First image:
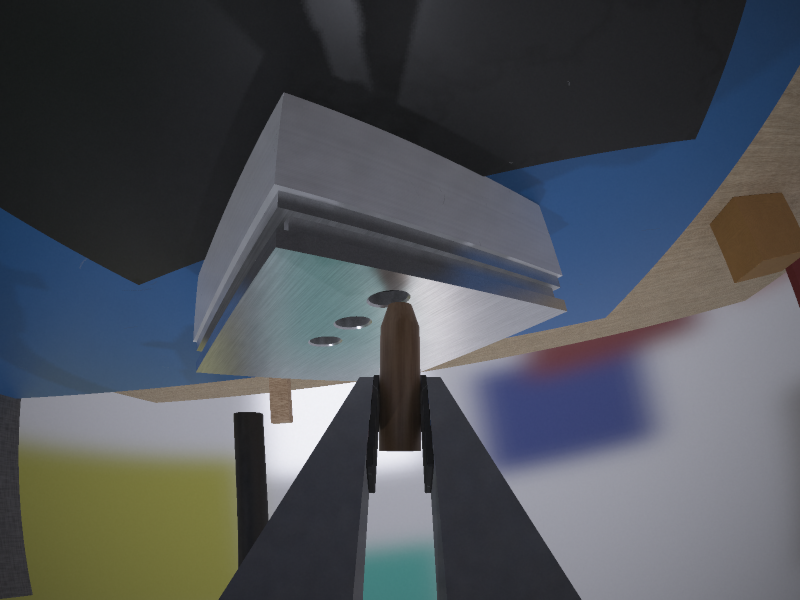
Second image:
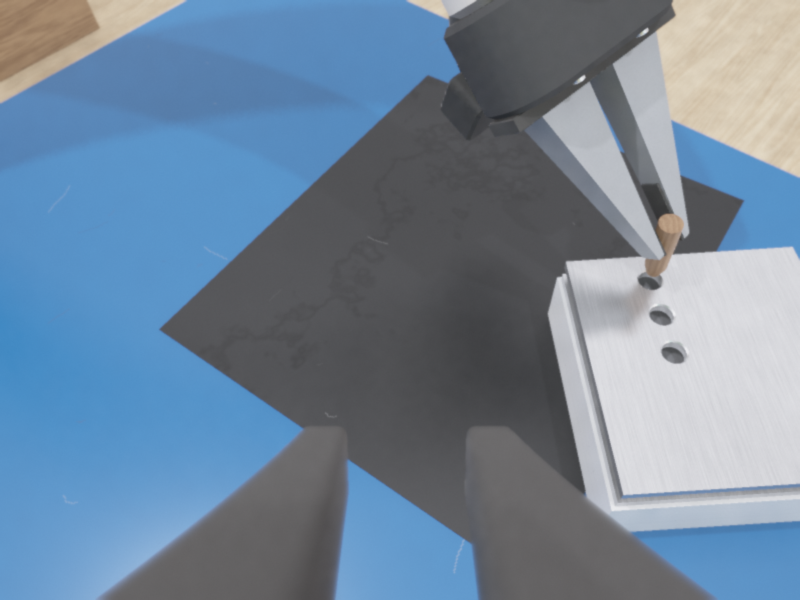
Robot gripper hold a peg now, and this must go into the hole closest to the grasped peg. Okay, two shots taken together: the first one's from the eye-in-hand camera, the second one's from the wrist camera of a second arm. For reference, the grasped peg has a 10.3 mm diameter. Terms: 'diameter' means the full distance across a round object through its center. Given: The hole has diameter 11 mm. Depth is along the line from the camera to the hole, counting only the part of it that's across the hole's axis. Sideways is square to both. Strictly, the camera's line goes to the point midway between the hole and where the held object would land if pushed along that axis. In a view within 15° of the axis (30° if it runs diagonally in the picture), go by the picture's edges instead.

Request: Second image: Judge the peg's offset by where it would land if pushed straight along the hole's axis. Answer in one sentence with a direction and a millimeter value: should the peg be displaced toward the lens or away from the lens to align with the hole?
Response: It should be displaced 3.1 mm toward the lens.
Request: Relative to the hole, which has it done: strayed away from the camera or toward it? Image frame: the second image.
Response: away
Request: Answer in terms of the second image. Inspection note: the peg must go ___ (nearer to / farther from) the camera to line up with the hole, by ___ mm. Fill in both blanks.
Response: Nearer to, 3.1 mm
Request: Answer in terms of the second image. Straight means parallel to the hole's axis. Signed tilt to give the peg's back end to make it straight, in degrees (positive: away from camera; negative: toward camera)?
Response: +7°
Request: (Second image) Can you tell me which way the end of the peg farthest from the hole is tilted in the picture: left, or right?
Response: Left
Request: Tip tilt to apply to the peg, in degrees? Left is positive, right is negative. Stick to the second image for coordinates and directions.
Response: +2°
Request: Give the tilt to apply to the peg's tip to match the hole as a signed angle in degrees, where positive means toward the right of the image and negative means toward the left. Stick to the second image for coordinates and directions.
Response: -2°
